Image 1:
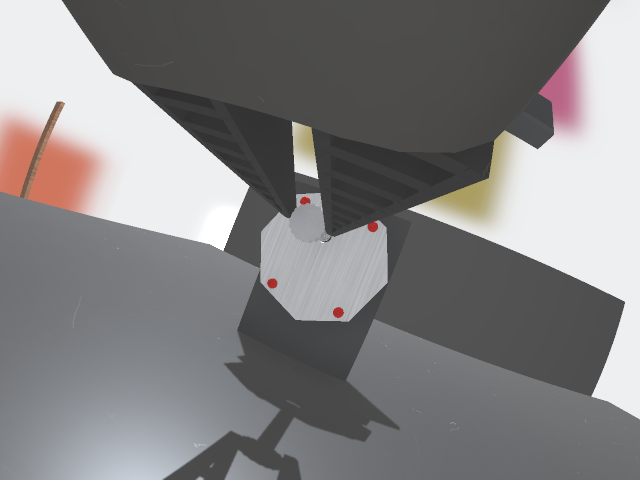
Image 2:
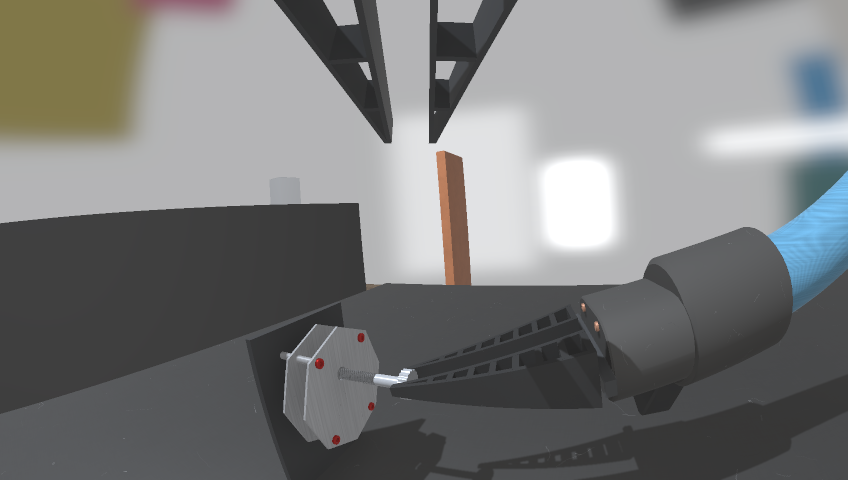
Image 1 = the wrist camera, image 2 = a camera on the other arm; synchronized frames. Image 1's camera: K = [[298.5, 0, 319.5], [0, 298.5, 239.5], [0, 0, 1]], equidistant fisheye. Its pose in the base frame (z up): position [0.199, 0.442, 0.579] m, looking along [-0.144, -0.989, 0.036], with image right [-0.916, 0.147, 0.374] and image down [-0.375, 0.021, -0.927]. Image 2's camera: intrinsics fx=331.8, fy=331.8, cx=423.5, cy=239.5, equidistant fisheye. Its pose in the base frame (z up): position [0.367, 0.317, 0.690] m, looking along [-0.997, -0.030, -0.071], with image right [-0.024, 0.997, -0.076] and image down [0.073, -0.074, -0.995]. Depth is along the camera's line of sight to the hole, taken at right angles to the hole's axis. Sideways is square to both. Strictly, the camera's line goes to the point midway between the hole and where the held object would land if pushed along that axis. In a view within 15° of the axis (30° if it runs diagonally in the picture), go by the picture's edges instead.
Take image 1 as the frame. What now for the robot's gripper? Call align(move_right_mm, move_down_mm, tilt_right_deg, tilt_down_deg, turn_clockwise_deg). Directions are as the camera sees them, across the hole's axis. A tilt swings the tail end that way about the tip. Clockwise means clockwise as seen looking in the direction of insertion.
align(-0.1, 0.1, 0, 0, 0)
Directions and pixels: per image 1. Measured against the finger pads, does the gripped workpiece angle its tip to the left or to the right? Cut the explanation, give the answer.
Right
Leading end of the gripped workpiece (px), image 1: (324, 235)
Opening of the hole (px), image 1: (324, 235)
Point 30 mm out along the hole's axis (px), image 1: (315, 228)
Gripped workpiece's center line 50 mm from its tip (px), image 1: (308, 222)
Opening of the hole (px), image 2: (341, 373)
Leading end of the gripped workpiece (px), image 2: (342, 373)
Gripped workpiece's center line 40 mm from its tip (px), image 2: (394, 382)
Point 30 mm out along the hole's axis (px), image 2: (380, 380)
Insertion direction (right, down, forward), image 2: [-0.93, 0.04, 0.38]
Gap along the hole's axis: 0 mm
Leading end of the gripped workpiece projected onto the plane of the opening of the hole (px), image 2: (341, 373)
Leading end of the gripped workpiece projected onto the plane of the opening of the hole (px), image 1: (324, 235)
